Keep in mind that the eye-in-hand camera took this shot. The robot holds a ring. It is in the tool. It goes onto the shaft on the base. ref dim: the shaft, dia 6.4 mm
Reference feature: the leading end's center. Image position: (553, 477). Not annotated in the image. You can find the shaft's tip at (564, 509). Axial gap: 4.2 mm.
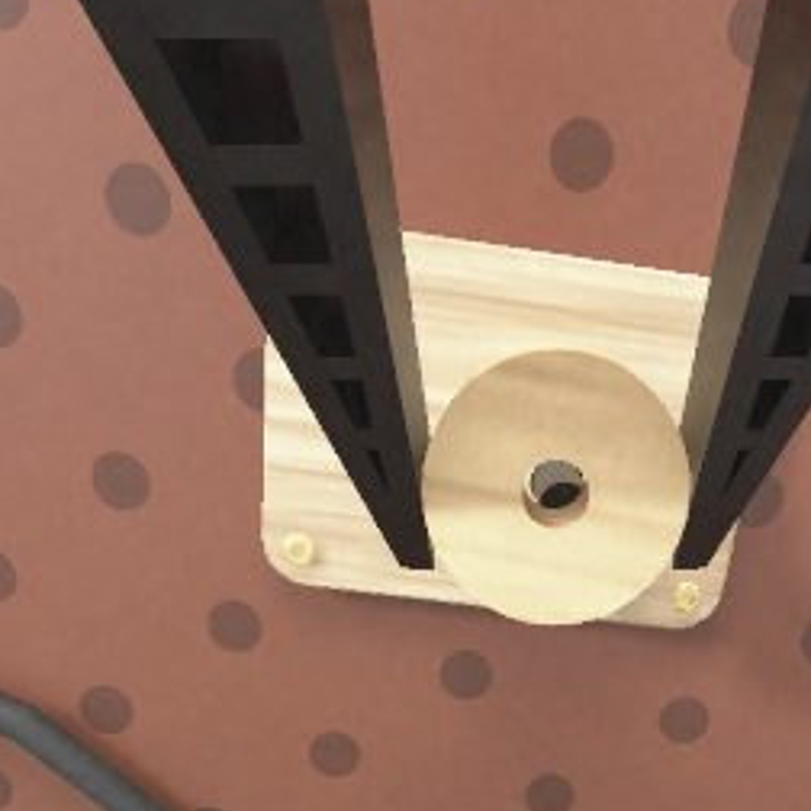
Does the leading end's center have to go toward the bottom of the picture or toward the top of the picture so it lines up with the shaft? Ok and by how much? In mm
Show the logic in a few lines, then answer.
Leading end at (553, 477), shaft at (564, 509)
Gap along the axis ≈ 4.2 mm
Pushed straight on, it lands at (551, 470)
Its miss has a component of 39.1 px toward the top of the picture
Scale that way ≈ 8.62 px/mm
Offset = 39.1 / 8.62 = 4.5 mm
So: Down, 4.5 mm
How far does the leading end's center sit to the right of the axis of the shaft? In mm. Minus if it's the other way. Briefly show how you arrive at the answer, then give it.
Leading end at (553, 477), shaft at (564, 509)
Gap along the axis ≈ 4.2 mm
Pushed straight on, it lands at (551, 470)
Its miss has a component of 13.1 px to the left
Scale that way ≈ 8.41 px/mm
Offset = 13.1 / 8.41 = 1.6 mm
So: -1.6
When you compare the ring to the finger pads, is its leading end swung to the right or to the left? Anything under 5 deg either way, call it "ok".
ok
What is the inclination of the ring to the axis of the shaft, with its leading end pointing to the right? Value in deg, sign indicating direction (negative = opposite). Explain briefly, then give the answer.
Leading end at (553, 477)
10 mm back along its center line: (555, 493)
If it were straight, that would be at (559, 495)
The difference has a component of 3.7 px to the left
At about 9.42 px/mm, that's 3.7 / 9.42 = 0.4 mm
Its rear end leans asin(0.4 / 10) = 2° that way, so its leading end points to the right
So: 2
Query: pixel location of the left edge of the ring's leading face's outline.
(430, 477)
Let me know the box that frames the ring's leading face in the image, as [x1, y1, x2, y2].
[430, 343, 676, 597]
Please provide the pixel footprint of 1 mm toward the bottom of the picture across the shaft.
8.5
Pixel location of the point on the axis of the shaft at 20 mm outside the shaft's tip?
(577, 551)
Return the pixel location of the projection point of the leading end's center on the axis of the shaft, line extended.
(566, 517)
